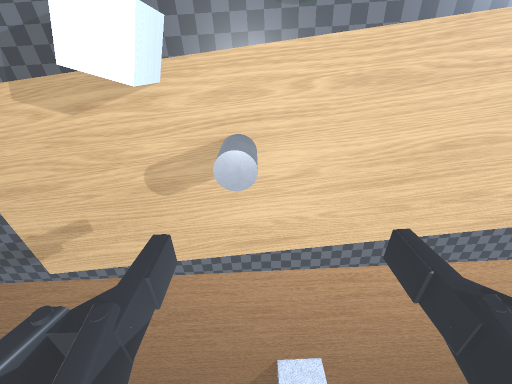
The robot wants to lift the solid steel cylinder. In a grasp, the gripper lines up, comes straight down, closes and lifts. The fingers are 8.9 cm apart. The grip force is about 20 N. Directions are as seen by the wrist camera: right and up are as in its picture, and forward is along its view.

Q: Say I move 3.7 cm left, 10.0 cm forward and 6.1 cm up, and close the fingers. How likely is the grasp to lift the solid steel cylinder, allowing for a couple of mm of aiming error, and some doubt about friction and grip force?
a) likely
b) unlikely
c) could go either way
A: c

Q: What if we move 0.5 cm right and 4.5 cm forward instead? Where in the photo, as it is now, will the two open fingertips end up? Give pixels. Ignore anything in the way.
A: [209, 230] and [353, 227]

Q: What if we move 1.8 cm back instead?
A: [154, 262] and [419, 256]

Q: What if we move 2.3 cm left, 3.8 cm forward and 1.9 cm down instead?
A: [158, 265] and [310, 262]

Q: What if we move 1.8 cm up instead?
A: [174, 205] and [386, 200]
